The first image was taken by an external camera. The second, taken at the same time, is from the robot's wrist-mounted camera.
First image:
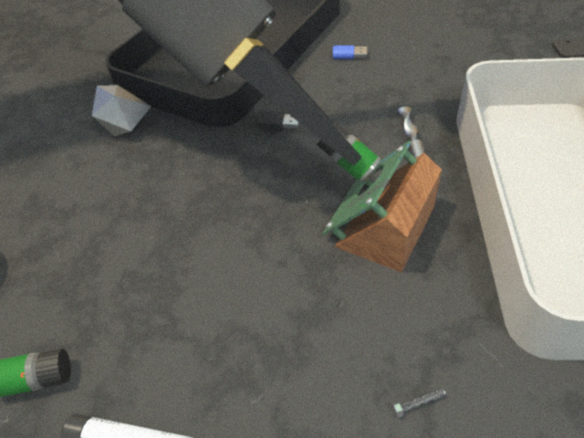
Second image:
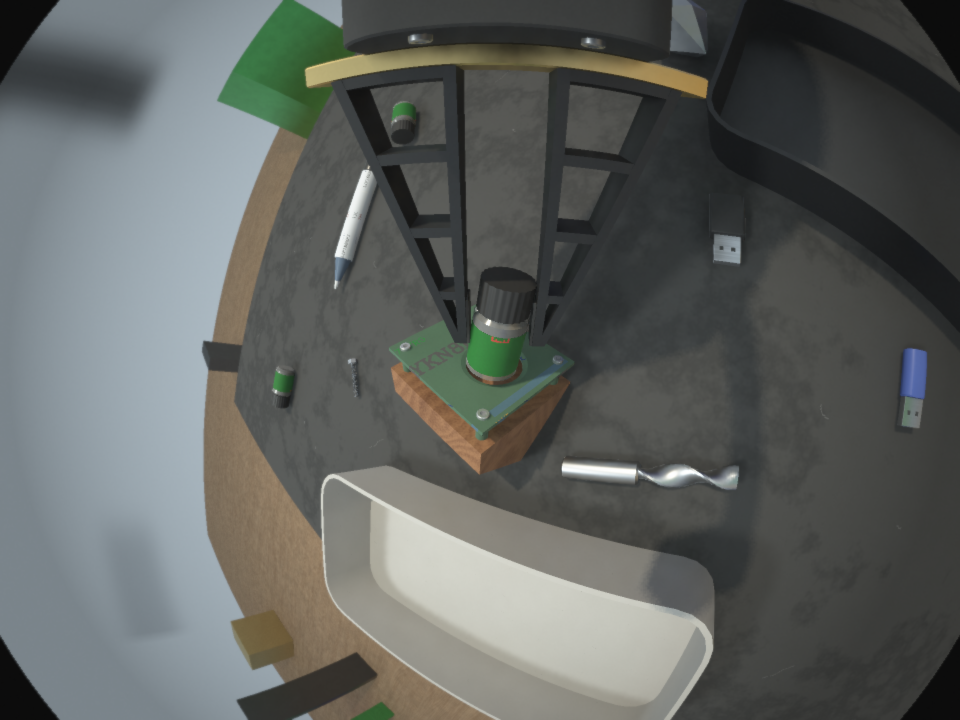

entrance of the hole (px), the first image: (368, 181)
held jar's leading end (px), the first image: (372, 172)
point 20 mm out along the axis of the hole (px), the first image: (346, 160)
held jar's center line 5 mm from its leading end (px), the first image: (366, 167)
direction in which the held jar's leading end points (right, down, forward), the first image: [0.77, 0.63, 0.06]
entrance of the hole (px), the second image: (494, 362)
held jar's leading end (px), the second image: (490, 367)
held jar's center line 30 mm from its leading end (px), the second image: (504, 302)
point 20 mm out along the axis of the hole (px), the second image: (497, 323)
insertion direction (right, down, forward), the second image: [-0.04, 0.74, 0.67]
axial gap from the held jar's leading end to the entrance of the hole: 3 mm
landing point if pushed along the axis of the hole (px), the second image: (490, 372)
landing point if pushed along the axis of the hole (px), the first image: (375, 175)

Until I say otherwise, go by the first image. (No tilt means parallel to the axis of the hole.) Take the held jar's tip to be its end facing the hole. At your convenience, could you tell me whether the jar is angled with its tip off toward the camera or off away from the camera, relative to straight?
Toward

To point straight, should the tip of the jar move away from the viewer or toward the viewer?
away

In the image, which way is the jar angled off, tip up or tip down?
Tip up

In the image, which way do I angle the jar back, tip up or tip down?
Tip down

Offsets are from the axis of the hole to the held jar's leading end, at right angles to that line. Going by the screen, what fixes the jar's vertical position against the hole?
Bring it lower

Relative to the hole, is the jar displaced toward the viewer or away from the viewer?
Toward the viewer

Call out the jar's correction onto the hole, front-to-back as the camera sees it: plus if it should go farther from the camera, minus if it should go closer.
+2 mm

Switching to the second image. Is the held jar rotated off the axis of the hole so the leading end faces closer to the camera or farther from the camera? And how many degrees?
closer, 3°

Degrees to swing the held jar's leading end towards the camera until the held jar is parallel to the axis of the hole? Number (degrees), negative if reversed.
-3
